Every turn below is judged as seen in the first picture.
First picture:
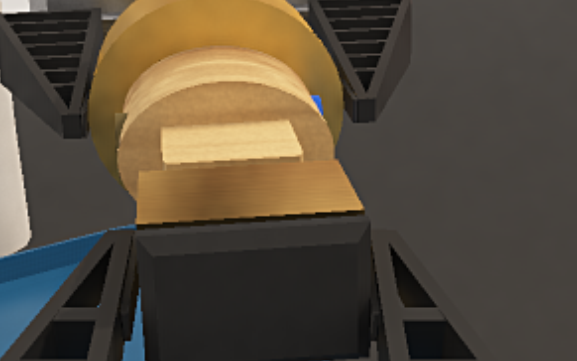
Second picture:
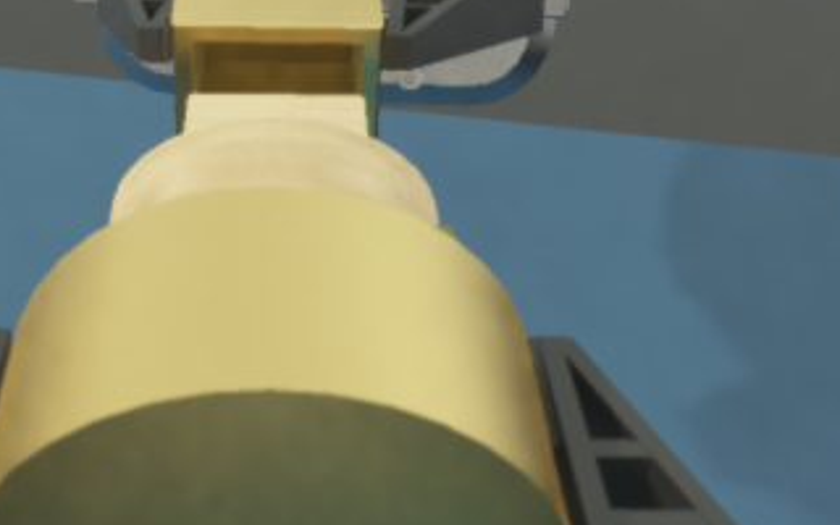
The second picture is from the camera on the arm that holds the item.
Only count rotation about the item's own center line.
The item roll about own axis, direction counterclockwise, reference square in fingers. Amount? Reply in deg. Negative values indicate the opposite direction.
0.0

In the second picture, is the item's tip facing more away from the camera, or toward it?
Away
